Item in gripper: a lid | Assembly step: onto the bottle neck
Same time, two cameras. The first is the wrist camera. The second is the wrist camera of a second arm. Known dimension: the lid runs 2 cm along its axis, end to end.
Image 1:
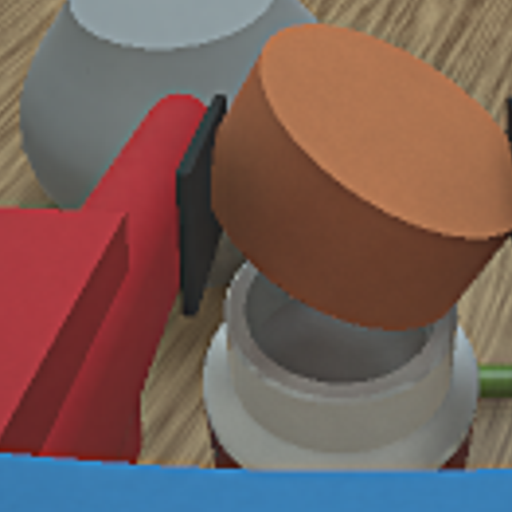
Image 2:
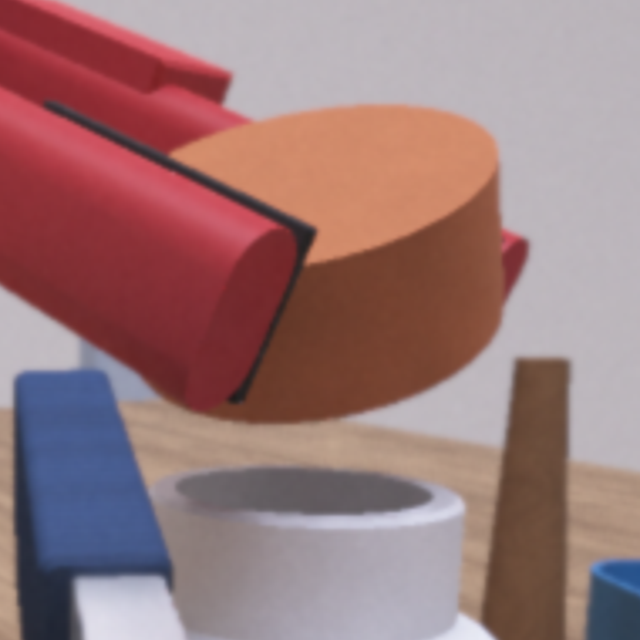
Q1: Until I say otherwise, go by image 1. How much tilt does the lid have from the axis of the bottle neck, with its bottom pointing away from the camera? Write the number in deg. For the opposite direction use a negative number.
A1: -6
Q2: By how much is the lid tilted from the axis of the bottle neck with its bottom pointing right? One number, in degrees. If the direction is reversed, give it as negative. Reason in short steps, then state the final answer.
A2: Bottom at (337, 216)
20 mm back along its center line: (399, 123)
If it were straight, that would be at (337, 118)
The difference has a component of 63.3 px right
At about 6.81 px/mm, that's 63.3 / 6.81 = 9.3 mm
Its top leans asin(9.3 / 20) = 28° that way, so its bottom points left
So: -28
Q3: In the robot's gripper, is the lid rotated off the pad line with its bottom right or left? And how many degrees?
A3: Left, 28 degrees
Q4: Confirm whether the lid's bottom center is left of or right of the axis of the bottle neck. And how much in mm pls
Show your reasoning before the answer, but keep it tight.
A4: Bottom at (337, 216), bottle neck at (341, 305)
Gap along the axis ≈ 21.7 mm
Pushed straight on, it lands at (337, 305)
Its miss has a component of 4.1 px left
Scale that way ≈ 5.81 px/mm
Offset = 4.1 / 5.81 = 0.7 mm
So: Left, 0.7 mm
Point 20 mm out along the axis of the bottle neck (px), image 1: (341, 224)
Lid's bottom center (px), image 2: (310, 324)
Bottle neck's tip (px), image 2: (300, 489)
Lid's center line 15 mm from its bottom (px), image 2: (295, 219)
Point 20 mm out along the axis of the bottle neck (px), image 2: (306, 338)
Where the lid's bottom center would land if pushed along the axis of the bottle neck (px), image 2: (303, 488)
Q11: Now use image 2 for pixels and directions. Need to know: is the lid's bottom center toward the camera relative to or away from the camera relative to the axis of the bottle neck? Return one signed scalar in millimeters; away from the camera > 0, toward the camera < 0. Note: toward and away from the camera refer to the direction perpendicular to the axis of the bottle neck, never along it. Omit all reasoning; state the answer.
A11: 0.6
